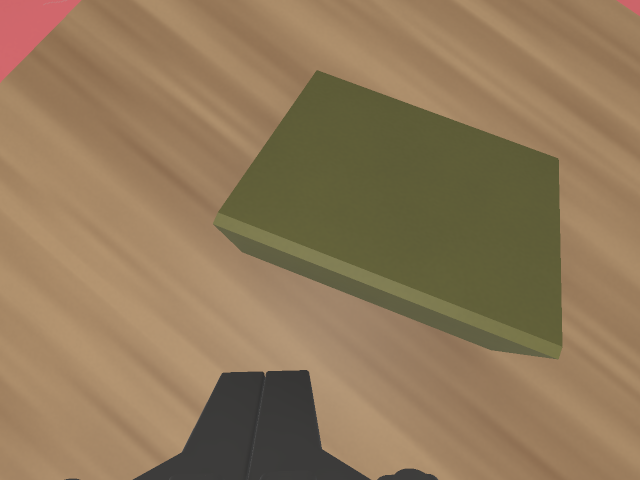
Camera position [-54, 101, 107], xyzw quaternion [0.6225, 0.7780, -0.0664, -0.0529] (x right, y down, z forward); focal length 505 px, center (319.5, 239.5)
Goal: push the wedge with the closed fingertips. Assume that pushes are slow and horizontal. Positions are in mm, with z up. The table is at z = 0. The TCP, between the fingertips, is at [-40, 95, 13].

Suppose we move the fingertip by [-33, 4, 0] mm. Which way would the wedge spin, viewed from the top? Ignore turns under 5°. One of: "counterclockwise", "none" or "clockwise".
clockwise

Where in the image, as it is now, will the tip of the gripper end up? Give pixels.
[328, 224]

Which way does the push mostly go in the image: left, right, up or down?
up

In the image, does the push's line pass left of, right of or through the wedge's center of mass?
Left of it
